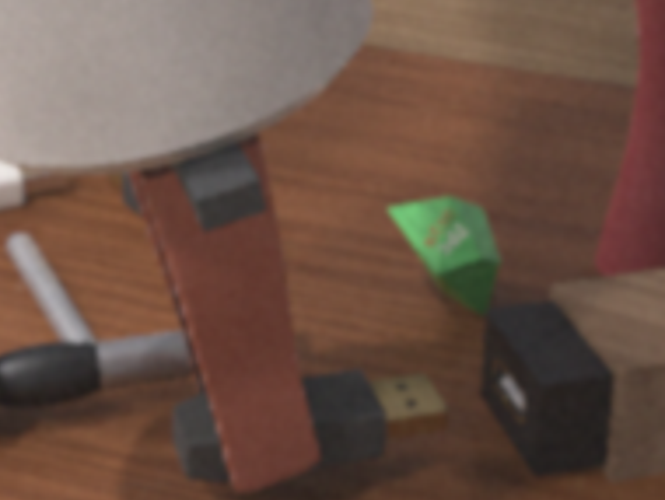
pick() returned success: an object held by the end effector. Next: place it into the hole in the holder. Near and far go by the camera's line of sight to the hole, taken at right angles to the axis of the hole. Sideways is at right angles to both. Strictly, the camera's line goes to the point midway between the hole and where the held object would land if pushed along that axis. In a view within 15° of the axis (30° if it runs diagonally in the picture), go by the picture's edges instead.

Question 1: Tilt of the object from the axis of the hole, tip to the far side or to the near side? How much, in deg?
0°

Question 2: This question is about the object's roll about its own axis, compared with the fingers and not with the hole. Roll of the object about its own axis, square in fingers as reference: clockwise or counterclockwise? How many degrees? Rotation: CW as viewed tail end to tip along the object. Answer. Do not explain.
0°

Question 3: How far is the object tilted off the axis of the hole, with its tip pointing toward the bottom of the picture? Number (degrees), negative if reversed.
0

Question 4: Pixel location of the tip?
(435, 401)

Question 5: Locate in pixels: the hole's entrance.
(509, 390)

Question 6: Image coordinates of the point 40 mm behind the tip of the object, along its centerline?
(221, 435)

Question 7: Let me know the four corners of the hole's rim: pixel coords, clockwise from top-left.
(497, 360), (523, 397), (522, 422), (495, 384)

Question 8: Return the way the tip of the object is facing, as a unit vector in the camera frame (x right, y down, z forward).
[0.95, -0.05, 0.30]

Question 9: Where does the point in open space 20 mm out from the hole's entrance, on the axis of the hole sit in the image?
(406, 406)

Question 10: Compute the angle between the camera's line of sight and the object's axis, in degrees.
71°

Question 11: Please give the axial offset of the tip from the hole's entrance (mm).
14.4 mm

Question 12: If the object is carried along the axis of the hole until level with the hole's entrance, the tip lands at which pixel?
(509, 390)

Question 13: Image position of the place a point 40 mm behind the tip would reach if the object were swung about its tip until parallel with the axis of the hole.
(220, 434)

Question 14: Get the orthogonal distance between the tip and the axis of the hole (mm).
0.2 mm
